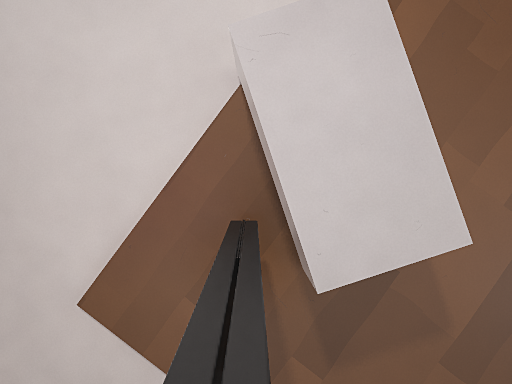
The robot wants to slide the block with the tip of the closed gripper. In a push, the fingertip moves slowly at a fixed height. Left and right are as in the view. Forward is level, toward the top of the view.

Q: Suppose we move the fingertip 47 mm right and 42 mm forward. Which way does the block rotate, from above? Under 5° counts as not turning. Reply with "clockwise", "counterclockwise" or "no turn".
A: counterclockwise
